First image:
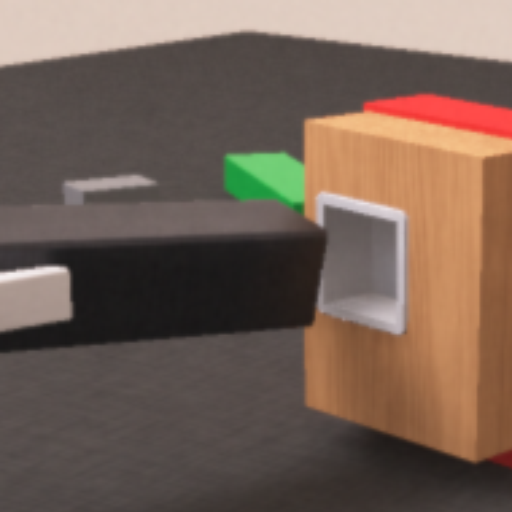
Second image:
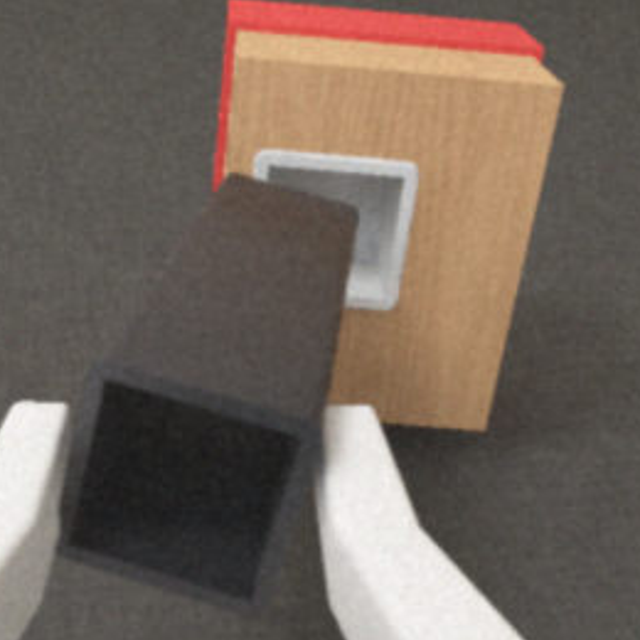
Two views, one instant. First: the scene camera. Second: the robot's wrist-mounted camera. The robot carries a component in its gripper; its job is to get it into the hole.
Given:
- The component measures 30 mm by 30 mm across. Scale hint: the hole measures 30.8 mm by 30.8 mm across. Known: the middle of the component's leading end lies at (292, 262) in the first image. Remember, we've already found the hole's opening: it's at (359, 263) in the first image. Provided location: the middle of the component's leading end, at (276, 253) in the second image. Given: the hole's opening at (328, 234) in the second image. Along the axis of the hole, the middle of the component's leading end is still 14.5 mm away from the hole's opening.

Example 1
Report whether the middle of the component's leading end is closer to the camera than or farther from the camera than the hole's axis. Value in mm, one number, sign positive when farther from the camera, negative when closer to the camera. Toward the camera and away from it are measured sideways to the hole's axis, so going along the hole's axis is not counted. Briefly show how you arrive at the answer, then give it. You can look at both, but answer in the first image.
The first image: tip at (292, 262), hole at (359, 263)
The second image: tip at (276, 253), hole at (328, 234)
Let g be the gap along the axis, d the offset away from the first image's camera, and s the offset downward in the first image
s ≈ -4.5 mm
In the first image it looks 18.6 mm out along the axis: 0.74 g + 0.67 d = 18.6
In the second image it looks -11.8 mm across the axis (right is positive): -1.0 d + 0.03 s = -11.8
Solving: g = 14.6 mm, d = 11.7 mm
=> 11.7

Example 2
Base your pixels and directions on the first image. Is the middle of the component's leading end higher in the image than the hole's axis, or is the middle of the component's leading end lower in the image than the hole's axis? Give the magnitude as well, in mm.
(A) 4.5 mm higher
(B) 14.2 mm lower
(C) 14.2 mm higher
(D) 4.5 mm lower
A

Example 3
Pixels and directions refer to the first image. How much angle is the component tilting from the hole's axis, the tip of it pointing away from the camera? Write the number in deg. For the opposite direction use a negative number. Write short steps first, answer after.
Tip at (292, 262)
50 mm back along its center line: (134, 271)
If it were straight, that would be at (151, 293)
The difference has a component of 13.8 px farther from the camera
At about 2.25 px/mm, that's 13.8 / 2.25 = 6.1 mm
Its rear end leans asin(6.1 / 50) = 7° that way, so its tip points closer to the camera
=> -7

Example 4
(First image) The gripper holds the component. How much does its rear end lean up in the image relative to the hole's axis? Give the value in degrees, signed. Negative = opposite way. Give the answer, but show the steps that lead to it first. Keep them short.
Tip at (292, 262)
50 mm back along its center line: (134, 271)
If it were straight, that would be at (151, 293)
The difference has a component of 25.6 px up in the image
At about 3.71 px/mm, that's 25.6 / 3.71 = 6.9 mm
Its rear end leans asin(6.9 / 50) = 8° that way, so its tip points down in the image
=> 8

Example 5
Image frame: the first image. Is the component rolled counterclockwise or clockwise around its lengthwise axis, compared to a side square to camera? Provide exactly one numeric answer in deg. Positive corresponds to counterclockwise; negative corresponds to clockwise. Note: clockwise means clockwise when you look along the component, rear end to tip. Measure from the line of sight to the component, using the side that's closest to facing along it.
-22

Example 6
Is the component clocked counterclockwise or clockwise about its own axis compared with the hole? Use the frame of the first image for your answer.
Clockwise

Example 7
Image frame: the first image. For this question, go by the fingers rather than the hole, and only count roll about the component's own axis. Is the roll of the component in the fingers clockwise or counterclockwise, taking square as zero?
Clockwise
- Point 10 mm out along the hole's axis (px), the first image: (334, 269)
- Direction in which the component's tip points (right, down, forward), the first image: [0.71, -0.07, 0.70]
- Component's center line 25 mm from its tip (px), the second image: (260, 292)
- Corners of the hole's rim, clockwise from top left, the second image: (268, 164), (405, 176), (384, 299), (254, 288)
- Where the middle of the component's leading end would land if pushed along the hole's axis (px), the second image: (274, 227)
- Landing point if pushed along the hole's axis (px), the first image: (329, 254)
